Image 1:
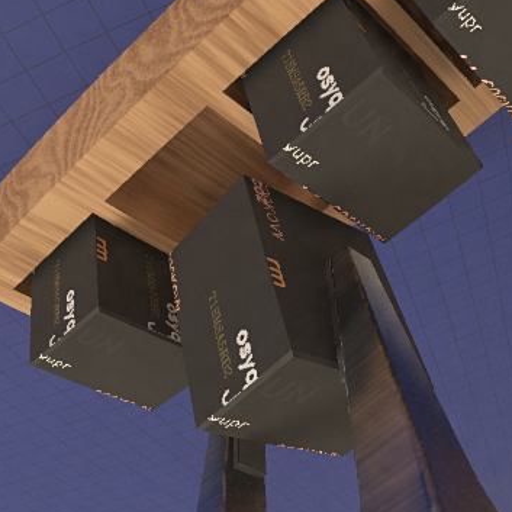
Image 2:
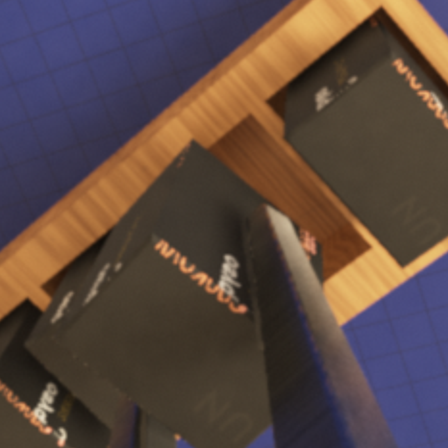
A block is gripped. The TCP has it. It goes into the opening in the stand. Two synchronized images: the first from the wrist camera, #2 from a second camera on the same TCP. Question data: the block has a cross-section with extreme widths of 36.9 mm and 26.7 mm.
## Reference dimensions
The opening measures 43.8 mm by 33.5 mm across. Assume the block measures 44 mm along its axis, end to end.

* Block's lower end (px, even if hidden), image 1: [270, 242]
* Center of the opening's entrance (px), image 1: [224, 201]
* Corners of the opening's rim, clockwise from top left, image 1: [104, 201], [207, 105], [337, 199], [239, 277]
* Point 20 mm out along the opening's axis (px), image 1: [239, 265]
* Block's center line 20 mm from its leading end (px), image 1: [290, 312]
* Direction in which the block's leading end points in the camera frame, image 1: [-0.26, -0.60, 0.76]
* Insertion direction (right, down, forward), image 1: [-0.26, -0.60, 0.76]
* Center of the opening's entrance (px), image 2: [258, 223]
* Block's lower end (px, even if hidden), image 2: [219, 231]
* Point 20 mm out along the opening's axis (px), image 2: [253, 266]
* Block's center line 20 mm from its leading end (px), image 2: [207, 279]
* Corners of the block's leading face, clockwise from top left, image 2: [193, 141], [317, 243], [242, 316], [122, 219]
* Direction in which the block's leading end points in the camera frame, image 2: [0.09, -0.27, 0.96]
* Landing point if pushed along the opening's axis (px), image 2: [224, 208]
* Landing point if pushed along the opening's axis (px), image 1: [260, 206]
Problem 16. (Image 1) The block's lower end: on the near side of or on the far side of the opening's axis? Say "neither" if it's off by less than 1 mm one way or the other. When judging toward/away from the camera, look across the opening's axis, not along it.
Far side
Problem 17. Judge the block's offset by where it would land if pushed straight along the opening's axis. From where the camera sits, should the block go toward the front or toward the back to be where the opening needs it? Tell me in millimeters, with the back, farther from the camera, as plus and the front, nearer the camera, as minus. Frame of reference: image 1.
-4.5 mm
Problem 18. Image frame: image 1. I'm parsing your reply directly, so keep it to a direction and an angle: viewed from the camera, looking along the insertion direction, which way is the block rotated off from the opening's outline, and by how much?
counterclockwise 8°
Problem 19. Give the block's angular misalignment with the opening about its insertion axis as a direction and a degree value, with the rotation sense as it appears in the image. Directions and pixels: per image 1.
anticlockwise 8 deg
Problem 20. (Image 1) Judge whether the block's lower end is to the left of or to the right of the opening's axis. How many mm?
7.6 mm right
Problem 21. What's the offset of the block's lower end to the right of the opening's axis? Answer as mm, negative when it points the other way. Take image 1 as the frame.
7.6
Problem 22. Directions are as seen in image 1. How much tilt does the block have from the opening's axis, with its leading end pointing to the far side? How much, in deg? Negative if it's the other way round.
0
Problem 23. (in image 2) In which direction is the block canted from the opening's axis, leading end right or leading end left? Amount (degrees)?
0 degrees
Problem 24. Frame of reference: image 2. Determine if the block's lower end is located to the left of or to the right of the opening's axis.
Left
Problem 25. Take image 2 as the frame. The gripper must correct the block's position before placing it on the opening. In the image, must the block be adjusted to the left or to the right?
To the right
